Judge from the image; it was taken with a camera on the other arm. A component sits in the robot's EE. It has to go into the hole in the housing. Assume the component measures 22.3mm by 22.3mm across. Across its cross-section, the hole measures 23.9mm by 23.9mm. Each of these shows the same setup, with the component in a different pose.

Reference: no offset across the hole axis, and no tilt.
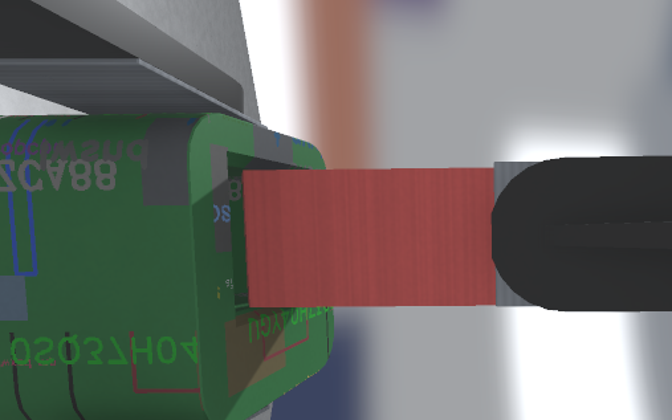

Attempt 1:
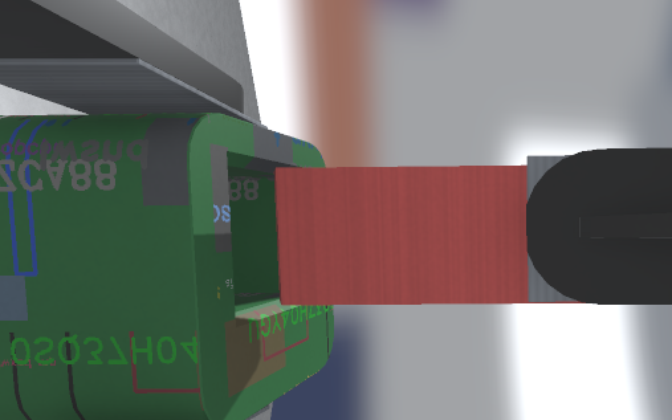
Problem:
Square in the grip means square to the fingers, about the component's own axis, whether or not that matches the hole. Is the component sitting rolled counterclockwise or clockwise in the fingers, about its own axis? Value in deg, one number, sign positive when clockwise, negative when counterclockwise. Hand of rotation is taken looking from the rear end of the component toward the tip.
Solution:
-3

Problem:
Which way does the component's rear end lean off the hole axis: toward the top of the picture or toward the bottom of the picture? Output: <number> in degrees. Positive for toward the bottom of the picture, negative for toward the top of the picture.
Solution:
0

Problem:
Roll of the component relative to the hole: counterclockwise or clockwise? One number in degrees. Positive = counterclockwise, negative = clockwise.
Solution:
0

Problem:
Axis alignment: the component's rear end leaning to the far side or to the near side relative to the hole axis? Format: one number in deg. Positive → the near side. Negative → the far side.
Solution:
0

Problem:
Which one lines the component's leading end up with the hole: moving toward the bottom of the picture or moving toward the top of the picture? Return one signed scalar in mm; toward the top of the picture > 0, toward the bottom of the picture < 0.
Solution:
-0.3

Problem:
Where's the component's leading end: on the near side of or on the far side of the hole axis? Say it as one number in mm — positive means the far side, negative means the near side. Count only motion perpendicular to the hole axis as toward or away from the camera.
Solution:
0.0

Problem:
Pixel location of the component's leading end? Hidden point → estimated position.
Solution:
(307, 235)

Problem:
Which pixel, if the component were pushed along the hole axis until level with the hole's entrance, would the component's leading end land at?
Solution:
(278, 235)

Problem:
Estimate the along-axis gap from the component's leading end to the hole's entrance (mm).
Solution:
5.4 mm

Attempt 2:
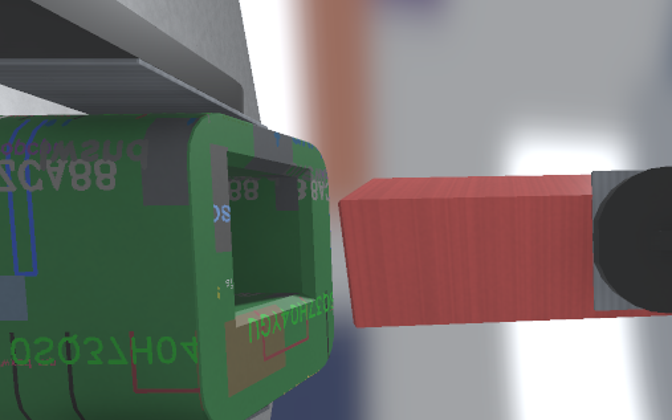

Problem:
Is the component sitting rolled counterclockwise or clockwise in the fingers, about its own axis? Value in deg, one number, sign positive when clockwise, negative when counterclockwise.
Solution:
-14

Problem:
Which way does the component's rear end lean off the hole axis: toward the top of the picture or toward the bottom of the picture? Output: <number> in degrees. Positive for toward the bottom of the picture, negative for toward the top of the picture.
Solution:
-1

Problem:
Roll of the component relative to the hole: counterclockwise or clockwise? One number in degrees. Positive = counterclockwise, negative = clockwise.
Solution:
14

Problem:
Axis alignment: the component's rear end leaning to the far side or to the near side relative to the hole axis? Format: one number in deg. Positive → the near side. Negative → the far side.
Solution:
-5

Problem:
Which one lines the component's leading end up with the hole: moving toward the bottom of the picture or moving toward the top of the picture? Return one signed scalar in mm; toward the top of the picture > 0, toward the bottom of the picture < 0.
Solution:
2.0

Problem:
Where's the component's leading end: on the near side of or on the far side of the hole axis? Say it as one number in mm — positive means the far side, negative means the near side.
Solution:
1.0

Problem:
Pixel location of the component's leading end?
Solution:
(362, 247)

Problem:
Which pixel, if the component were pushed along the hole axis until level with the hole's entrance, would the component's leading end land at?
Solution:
(281, 248)

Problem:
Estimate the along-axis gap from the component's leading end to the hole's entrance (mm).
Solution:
15.1 mm

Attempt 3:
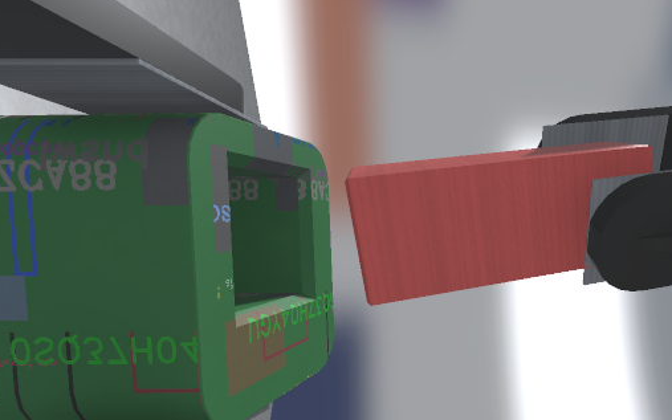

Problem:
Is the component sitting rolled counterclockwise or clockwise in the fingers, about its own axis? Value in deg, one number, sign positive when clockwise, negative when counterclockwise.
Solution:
19

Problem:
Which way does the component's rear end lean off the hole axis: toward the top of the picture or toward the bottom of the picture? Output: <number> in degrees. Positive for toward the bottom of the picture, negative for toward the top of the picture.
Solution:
-8

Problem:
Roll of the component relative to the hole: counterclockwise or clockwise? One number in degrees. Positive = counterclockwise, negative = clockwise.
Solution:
12

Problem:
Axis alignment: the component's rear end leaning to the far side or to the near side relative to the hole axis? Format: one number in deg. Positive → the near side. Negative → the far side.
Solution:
-17

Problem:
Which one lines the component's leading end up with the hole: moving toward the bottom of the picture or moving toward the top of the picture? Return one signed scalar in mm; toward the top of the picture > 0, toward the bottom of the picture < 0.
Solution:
-0.9

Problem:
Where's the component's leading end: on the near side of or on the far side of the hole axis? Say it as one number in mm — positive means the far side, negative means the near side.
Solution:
2.3

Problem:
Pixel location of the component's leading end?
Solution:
(358, 231)

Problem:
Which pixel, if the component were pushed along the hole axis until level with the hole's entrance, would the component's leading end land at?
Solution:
(284, 232)

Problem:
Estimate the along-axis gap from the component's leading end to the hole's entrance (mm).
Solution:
13.9 mm
